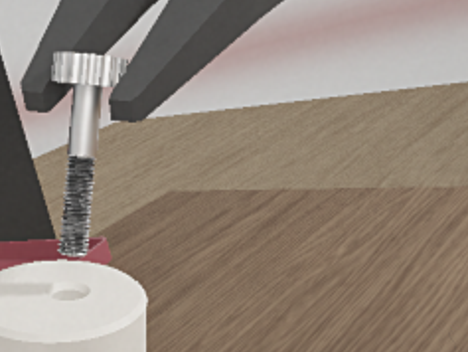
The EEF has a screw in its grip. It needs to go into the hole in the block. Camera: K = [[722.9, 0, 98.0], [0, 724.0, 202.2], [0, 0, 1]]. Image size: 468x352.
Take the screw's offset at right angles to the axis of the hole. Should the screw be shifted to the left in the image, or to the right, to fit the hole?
It should be shifted to the left.
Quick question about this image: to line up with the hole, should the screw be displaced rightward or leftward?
It should be displaced leftward.
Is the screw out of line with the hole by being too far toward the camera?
No
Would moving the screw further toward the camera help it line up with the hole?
Yes
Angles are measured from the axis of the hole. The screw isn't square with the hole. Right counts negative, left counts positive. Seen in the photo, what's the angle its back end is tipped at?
-6.3°
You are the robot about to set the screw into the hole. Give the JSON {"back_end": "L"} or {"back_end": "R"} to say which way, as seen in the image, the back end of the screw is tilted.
{"back_end": "R"}
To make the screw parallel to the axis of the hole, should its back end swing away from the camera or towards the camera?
Towards
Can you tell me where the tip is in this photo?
(72,253)
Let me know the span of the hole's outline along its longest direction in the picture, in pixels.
32
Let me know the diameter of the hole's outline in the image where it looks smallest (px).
14
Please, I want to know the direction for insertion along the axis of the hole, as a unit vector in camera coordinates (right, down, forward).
[0.01, 0.95, 0.31]
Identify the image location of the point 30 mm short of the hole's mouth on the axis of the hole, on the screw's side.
(64,144)
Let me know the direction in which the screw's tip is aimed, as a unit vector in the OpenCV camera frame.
[-0.10, 0.98, 0.14]
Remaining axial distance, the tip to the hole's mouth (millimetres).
7 mm
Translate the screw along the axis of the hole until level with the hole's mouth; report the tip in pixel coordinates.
(73,285)
